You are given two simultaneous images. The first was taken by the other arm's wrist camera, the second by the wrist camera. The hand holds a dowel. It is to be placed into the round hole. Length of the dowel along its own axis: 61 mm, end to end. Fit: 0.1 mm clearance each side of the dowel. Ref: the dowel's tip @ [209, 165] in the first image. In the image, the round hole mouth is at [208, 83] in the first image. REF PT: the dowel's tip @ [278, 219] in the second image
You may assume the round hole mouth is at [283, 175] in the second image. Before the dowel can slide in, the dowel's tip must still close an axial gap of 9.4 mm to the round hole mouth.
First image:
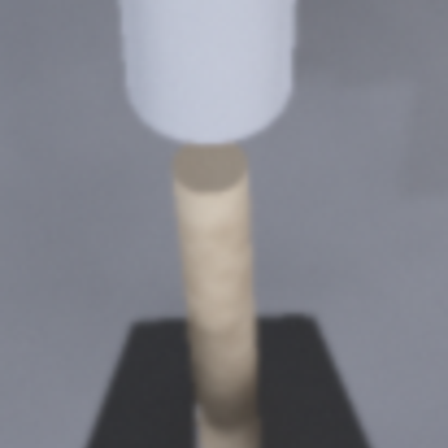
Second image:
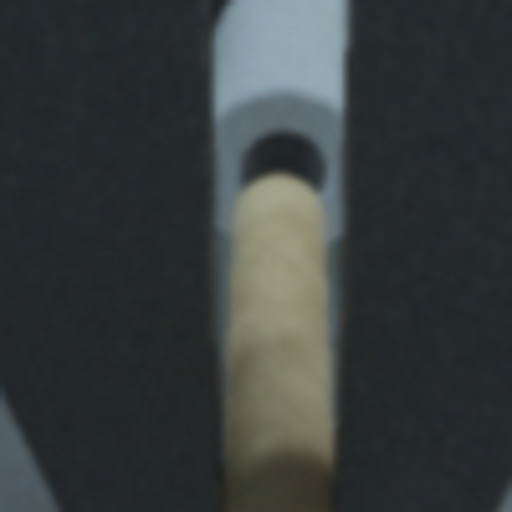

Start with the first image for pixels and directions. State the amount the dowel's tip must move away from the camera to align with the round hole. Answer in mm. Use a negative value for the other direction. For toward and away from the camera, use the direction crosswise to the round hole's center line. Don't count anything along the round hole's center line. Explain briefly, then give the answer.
The first image: leading end at [209, 165], round hole at [208, 83]
The second image: leading end at [278, 219], round hole at [283, 175]
Let g be the gap along the axis, d the offset away from the first image's camera, and s the offset to the right in the first image
s ≈ 0.0 mm
In the first image it looks 7.4 mm out along the axis: 0.68 g - 0.74 d = 7.4
In the second image it looks 3.2 mm out along the axis: 0.47 g + 0.88 d - 0.05 s = 3.2
Solving: g = 9.4 mm, d = -1.4 mm
So: 1.4
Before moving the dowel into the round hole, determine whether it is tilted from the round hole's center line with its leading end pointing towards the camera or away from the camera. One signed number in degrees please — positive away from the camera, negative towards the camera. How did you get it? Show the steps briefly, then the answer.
Leading end at [209, 165]
50 mm back along its center line: [229, 438]
If it were straight, that would be at [214, 432]
The difference has a component of 5.5 px towards the camera
At about 7.64 px/mm, that's 5.5 / 7.64 = 0.7 mm
Its tail end leans asin(0.7 / 50) = 1° that way, so its leading end points away from the camera
So: 1
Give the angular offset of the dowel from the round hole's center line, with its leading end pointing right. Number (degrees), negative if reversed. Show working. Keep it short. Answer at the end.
Leading end at [209, 165]
50 mm back along its center line: [229, 438]
If it were straight, that would be at [214, 432]
The difference has a component of 15.3 px right
At about 8.46 px/mm, that's 15.3 / 8.46 = 1.8 mm
Its tail end leans asin(1.8 / 50) = 2° that way, so its leading end points left
So: -2
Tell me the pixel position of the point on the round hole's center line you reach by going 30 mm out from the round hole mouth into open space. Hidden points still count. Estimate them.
[212, 280]
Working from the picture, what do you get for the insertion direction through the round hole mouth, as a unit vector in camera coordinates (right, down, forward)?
[-0.02, -0.67, -0.74]
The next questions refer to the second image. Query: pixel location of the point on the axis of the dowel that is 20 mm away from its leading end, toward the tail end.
[278, 366]
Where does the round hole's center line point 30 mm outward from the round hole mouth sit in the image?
[268, 392]
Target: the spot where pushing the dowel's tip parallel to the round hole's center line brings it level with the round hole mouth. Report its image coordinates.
[283, 158]
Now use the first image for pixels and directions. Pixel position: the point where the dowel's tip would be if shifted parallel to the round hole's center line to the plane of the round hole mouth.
[208, 96]
